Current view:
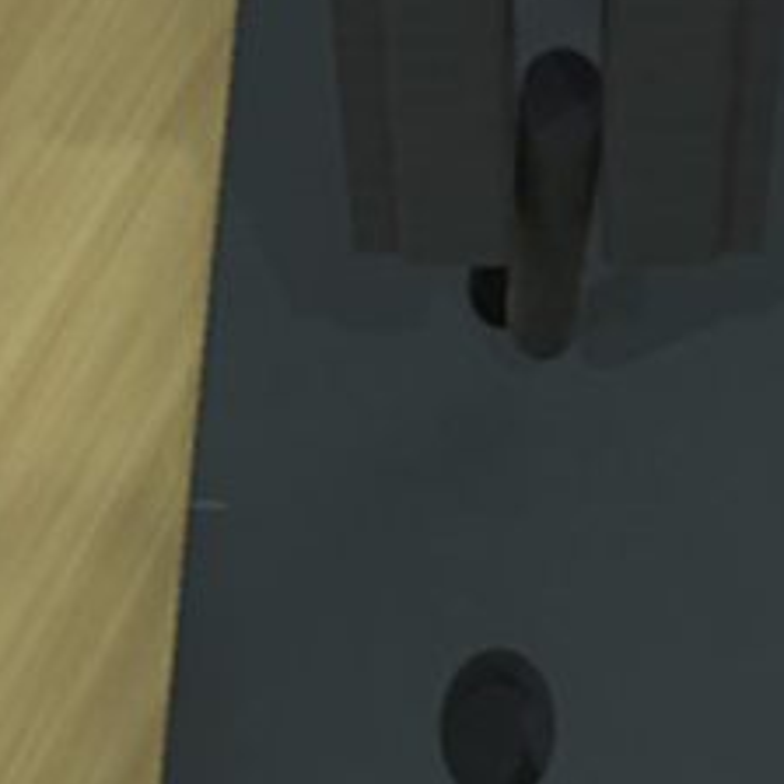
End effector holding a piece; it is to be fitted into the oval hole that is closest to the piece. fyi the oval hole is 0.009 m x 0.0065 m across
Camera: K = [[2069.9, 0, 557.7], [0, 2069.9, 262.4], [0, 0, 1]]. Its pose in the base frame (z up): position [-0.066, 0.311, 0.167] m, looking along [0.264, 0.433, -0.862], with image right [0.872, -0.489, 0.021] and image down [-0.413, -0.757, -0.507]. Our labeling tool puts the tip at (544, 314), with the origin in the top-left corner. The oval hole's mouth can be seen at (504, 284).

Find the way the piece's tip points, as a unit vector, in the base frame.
[-0.03, 0.01, -1.00]
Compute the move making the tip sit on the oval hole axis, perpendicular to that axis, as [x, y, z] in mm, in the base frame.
[0.4, 7.6, 0.0]
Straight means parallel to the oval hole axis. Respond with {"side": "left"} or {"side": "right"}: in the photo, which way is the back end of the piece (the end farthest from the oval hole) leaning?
{"side": "right"}
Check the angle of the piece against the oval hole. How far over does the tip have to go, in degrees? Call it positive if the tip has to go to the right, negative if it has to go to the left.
+2°
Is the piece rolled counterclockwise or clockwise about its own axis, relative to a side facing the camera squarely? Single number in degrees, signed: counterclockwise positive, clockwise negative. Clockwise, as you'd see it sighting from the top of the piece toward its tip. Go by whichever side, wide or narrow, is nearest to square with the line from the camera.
4
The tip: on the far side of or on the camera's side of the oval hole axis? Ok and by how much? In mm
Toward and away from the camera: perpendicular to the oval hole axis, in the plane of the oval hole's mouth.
Camera's side, 6.8 mm
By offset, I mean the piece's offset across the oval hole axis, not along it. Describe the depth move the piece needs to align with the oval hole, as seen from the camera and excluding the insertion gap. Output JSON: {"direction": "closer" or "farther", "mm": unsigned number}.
{"direction": "farther", "mm": 6.8}
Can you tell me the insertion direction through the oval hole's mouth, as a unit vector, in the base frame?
[0.00, 0.00, -1.00]
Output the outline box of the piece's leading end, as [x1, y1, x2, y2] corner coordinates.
[507, 270, 581, 360]
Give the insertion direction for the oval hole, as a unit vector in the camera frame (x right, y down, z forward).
[-0.02, 0.51, 0.86]
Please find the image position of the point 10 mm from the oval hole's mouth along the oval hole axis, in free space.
(504, 224)
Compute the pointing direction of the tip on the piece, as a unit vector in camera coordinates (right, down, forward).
[-0.05, 0.51, 0.86]
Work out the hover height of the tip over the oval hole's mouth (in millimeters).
6.9 mm
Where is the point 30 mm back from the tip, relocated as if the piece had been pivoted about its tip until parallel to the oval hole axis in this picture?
(550, 106)
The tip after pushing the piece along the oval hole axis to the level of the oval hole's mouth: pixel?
(543, 353)
